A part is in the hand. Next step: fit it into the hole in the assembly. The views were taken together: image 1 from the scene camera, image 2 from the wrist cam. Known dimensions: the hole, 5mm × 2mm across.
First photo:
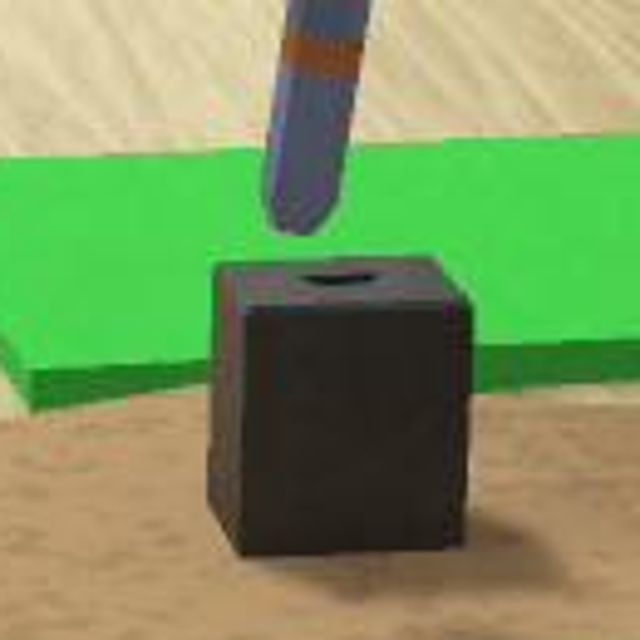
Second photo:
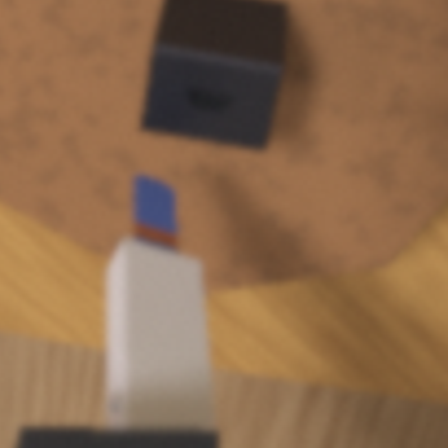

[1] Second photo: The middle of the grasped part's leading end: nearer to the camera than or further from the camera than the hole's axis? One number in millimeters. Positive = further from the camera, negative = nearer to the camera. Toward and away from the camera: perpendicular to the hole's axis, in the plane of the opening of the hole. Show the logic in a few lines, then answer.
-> The second photo: tip at (150, 181), hole at (210, 101)
The first photo: tip at (291, 232), hole at (342, 279)
Let g be the gap along the axis, d the offset away from the second photo's camera, and s the offset to the right in the second photo
s ≈ -4.5 mm
In the second photo it looks 8.7 mm out along the axis: 0.52 g + 0.85 d + 0.03 s = 8.7
In the first photo it looks 2.4 mm out along the axis: 0.96 g - 0.26 d + 0.06 s = 2.4
Solving: g = 4.8 mm, d = 7.5 mm
So: +7.5
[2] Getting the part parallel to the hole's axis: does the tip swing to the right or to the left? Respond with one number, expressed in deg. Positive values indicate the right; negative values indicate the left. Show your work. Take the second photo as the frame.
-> Tip at (150, 181)
30 mm back along its center line: (159, 390)
If it were straight, that would be at (110, 385)
The difference has a component of 49.0 px to the right
At about 12.06 px/mm, that's 49.0 / 12.06 = 4.1 mm
Its tail end leans asin(4.1 / 30) = 8° that way, so its tip points to the left
So: +8
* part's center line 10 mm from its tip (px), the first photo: (321, 48)
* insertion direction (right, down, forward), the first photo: [-0.01, 0.89, 0.46]
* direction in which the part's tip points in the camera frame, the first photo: [-0.15, 0.89, 0.43]
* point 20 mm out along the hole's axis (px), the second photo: (192, 219)
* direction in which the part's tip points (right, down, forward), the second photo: [-0.13, -0.54, 0.83]
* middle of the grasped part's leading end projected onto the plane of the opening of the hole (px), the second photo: (155, 154)
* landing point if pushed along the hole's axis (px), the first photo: (289, 318)
